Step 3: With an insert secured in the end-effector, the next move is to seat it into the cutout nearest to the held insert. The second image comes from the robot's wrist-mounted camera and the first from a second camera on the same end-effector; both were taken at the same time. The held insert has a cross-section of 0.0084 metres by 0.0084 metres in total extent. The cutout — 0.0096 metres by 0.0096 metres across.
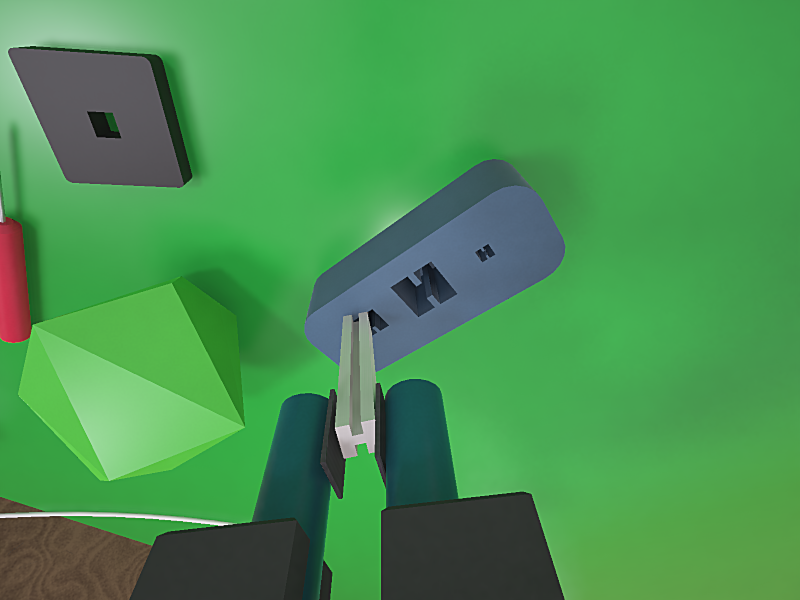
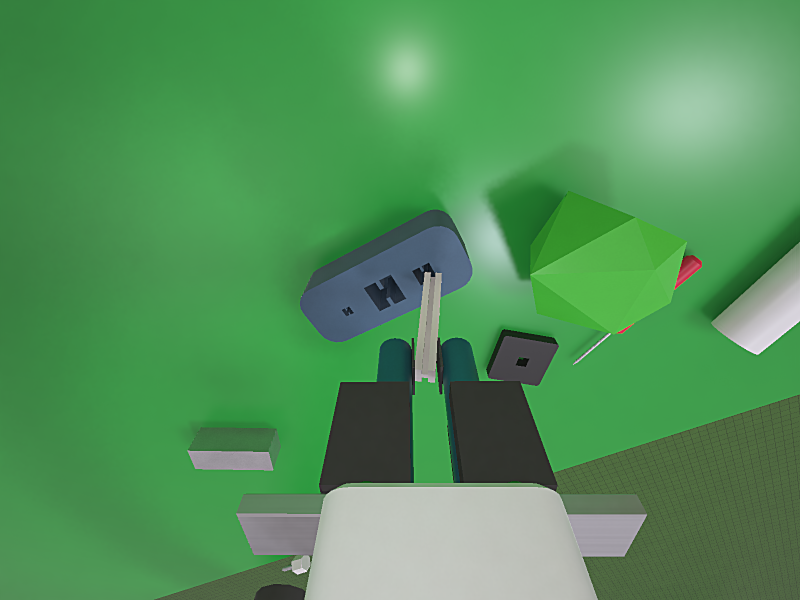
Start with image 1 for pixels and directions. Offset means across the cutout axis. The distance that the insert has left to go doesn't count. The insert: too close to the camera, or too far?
Too close
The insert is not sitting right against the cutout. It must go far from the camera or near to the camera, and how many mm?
Far from the camera, by 0.7 mm.
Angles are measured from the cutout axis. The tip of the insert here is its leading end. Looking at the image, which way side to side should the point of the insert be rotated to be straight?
Right
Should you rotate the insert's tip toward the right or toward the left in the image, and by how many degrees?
Toward the right, 2°
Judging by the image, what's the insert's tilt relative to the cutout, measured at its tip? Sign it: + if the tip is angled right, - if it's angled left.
-2°
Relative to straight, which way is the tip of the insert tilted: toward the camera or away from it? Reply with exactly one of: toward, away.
away
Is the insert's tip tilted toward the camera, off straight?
No.
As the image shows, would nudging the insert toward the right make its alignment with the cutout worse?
No
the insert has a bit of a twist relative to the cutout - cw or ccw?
cw
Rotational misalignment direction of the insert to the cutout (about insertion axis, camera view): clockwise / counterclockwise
clockwise
